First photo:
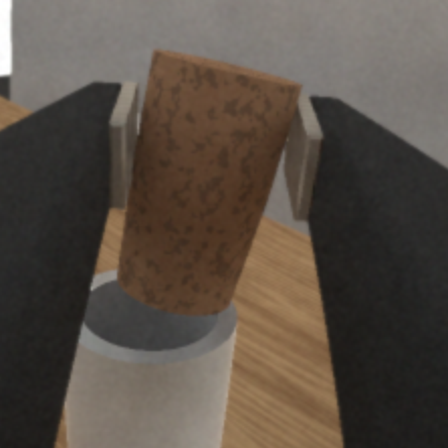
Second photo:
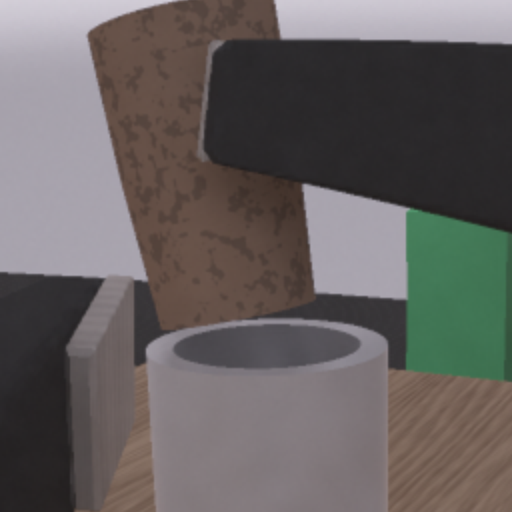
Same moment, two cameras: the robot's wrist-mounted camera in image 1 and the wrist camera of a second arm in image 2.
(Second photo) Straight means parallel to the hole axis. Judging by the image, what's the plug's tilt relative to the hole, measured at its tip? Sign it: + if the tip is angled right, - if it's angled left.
9°

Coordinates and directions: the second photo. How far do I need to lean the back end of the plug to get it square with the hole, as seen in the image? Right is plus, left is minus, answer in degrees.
9°

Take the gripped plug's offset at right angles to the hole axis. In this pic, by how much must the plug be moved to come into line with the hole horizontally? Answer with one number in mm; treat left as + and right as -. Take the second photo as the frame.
-3.5 mm

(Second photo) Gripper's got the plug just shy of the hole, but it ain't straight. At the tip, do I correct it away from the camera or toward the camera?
Away

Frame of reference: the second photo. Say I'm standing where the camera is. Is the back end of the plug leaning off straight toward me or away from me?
Away

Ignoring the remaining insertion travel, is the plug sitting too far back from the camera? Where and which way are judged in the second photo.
Yes.

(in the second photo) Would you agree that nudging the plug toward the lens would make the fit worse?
No

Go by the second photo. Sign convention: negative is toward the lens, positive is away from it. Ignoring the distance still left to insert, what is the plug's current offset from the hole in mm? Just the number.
3.2
